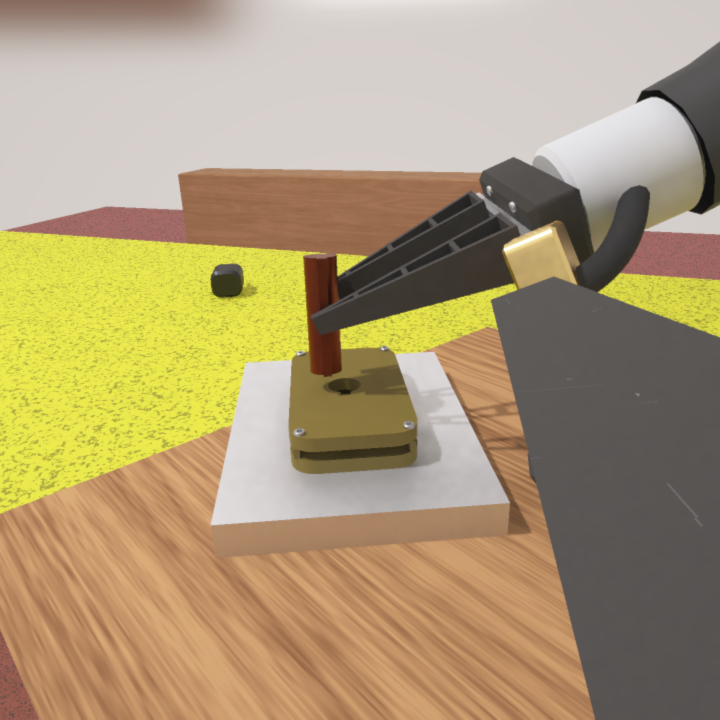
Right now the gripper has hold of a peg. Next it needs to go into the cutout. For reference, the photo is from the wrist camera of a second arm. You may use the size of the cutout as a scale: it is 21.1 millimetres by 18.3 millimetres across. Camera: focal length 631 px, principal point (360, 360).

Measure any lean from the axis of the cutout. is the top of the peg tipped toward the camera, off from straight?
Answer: no
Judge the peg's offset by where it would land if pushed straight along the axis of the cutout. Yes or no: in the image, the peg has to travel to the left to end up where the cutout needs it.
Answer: No
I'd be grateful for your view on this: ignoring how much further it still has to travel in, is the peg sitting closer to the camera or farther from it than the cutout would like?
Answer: closer
